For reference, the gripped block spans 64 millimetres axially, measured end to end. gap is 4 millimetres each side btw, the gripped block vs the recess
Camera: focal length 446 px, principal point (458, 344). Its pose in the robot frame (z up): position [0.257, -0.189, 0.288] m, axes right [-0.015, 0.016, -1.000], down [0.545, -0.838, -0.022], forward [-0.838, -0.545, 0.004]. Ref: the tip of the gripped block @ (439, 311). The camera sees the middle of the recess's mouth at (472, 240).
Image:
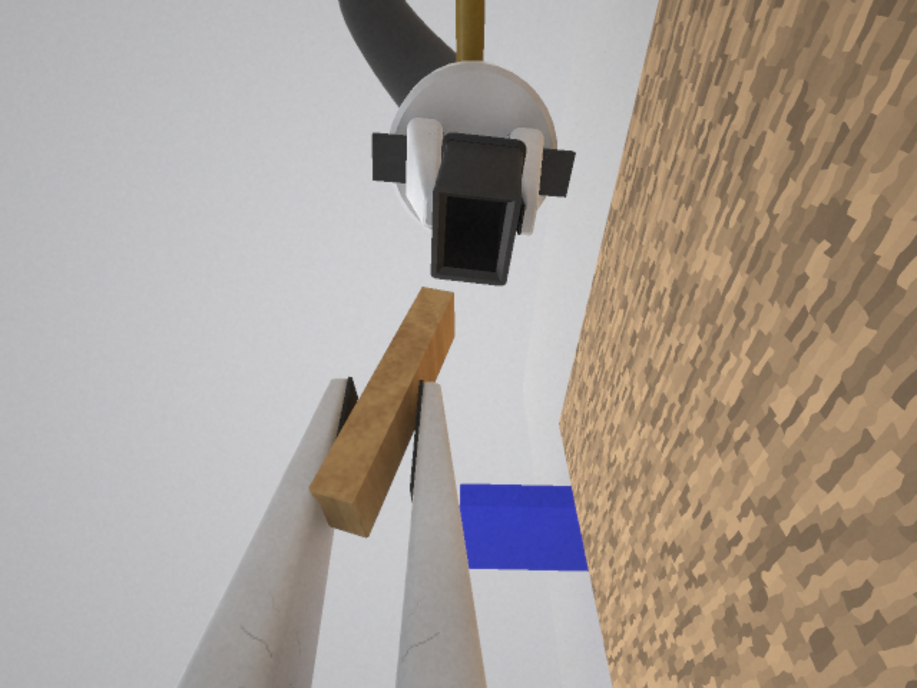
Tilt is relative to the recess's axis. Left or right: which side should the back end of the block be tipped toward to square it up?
Right
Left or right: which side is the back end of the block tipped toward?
Left
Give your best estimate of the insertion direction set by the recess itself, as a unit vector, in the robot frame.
[-0.97, 0.24, -0.08]
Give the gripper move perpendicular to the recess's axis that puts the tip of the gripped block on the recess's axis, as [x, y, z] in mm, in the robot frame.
[3.6, 11.9, -7.8]
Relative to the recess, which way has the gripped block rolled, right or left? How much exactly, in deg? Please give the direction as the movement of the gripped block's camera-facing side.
5 deg left
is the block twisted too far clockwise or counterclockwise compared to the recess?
counterclockwise
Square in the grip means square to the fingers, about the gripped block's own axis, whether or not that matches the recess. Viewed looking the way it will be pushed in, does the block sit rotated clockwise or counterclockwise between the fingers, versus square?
counterclockwise
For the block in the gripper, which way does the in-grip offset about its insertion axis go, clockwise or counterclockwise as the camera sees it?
counterclockwise
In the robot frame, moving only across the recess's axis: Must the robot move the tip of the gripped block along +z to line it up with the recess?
No
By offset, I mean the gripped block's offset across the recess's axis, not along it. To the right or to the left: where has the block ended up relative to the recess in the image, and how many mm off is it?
To the left, 6 mm
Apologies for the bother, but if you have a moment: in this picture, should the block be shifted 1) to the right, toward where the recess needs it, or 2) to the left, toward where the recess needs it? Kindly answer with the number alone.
1
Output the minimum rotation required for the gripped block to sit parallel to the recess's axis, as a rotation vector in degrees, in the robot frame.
[3, 11, -1]
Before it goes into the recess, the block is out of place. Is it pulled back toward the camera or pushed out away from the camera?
Pushed out
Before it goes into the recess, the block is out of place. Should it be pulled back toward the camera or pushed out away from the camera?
Pulled back
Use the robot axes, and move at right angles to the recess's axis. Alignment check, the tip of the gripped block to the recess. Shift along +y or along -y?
+y
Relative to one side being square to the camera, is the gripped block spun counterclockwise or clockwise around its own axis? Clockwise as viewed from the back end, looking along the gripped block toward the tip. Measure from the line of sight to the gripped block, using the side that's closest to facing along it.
Counterclockwise
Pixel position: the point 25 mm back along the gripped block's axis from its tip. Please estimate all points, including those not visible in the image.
(409, 372)
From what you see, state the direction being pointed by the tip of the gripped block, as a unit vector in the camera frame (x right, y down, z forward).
[0.29, -0.69, 0.67]
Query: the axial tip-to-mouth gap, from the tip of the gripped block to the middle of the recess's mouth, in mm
19
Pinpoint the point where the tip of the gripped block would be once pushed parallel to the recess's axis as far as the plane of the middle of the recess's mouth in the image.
(447, 271)
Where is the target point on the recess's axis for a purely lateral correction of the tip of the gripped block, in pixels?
(467, 280)
